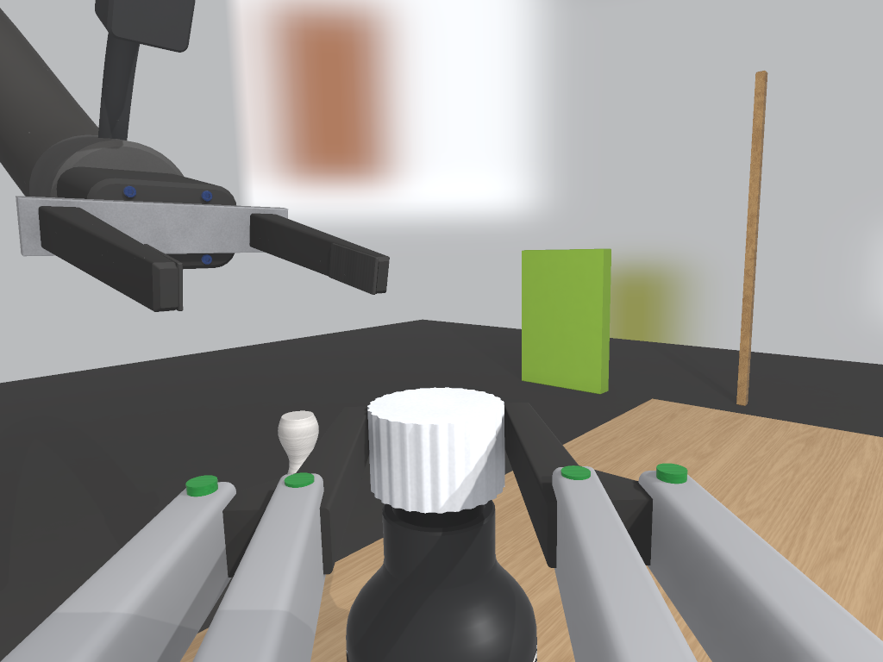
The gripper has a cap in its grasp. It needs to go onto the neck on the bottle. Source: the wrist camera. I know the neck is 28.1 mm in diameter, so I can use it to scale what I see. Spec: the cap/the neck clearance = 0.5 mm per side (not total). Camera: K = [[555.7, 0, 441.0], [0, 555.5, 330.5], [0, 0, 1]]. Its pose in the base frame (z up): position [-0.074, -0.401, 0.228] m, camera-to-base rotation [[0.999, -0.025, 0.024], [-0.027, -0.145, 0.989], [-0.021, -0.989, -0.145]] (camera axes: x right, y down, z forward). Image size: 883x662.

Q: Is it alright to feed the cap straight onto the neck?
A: Yes. It's lined up and straight, so guide it straight on.
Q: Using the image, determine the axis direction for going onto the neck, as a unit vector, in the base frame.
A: [0.00, 0.00, -1.00]
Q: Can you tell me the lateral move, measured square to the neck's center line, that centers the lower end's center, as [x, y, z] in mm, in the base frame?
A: [0.1, -0.1, 0.0]
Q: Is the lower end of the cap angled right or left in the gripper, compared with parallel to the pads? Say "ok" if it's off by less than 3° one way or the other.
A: ok
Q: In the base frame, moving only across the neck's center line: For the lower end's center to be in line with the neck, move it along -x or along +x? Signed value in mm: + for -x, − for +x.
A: -0.1
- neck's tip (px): (438,505)
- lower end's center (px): (437,482)
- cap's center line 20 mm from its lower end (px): (435,403)
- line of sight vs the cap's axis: 67°
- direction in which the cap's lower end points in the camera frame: [0.02, 0.99, 0.14]
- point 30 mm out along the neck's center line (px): (435,387)
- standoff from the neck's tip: 5.9 mm
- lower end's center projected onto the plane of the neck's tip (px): (438,504)
